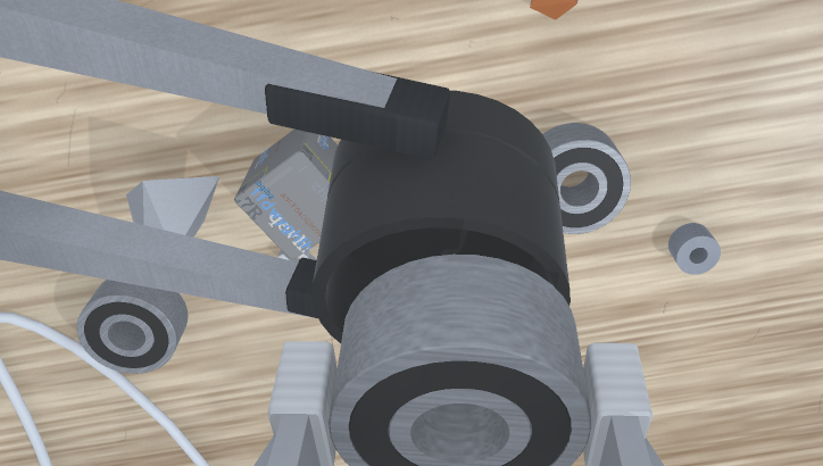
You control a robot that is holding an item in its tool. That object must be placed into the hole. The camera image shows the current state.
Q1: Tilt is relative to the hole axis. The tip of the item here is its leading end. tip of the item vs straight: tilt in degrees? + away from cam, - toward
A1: +8.2°
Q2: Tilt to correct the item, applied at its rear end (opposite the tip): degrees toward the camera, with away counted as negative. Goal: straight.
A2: -8.2°
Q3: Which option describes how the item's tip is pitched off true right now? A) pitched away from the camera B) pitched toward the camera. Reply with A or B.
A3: A
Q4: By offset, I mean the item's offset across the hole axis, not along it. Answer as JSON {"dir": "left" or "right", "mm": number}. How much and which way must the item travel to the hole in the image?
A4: {"dir": "left", "mm": 4}
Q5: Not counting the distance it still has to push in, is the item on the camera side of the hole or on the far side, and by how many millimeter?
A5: On the far side, 1 mm.
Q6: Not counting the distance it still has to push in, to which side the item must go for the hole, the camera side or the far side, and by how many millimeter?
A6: To the camera side, 1 mm.
